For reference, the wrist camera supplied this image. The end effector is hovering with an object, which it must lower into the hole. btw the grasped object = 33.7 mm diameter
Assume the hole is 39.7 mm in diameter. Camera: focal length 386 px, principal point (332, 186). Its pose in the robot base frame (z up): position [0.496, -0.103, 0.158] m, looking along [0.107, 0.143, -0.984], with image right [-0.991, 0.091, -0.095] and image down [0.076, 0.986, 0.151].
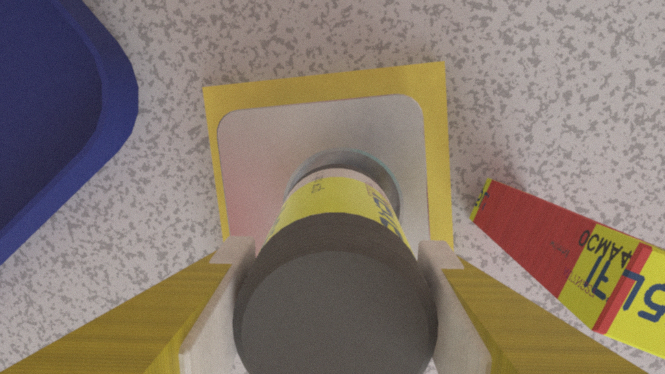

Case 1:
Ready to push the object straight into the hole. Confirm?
No. Swing the object's back end 4 degrees left and 5 degrees up in the image, pivoting on its leading end. Then slide it straight in.
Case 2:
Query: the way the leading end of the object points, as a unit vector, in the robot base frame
[0.07, -0.09, -0.99]
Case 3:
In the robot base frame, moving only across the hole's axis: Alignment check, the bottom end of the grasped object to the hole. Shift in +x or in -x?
-x
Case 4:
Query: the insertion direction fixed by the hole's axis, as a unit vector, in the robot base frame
[0.00, 0.00, -1.00]
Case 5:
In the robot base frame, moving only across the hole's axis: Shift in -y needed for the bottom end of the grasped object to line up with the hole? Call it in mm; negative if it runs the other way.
0
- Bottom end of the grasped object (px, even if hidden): (337, 213)
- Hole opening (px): (342, 208)
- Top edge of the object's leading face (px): (337, 168)
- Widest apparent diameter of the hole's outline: 115 px
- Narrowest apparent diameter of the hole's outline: 111 px
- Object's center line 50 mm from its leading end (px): (335, 289)
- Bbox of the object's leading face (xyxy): [291, 168, 382, 256]
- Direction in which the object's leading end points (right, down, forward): [0.02, -0.23, 0.97]
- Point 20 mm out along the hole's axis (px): (337, 222)
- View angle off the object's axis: 17 degrees
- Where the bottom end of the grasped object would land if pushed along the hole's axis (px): (339, 208)
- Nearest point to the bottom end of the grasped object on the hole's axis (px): (340, 213)
